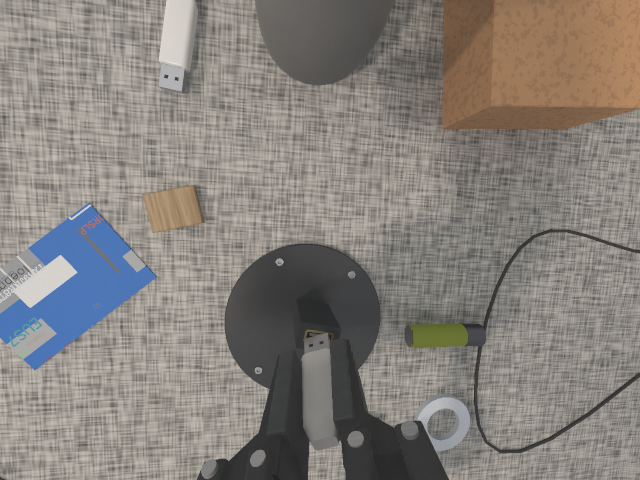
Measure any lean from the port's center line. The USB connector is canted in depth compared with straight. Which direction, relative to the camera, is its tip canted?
Toward the camera

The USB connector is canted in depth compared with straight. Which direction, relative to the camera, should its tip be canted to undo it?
Away from the camera

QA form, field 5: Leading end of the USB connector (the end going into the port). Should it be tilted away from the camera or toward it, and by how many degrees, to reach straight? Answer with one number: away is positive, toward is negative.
17°

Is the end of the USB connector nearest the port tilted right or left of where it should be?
right

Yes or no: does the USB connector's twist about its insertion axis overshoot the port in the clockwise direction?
No

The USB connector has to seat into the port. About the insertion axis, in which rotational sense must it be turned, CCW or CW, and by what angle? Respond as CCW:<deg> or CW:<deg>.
CW:29

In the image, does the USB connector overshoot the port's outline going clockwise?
No.

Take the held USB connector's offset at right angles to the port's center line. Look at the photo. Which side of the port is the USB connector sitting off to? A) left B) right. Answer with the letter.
A
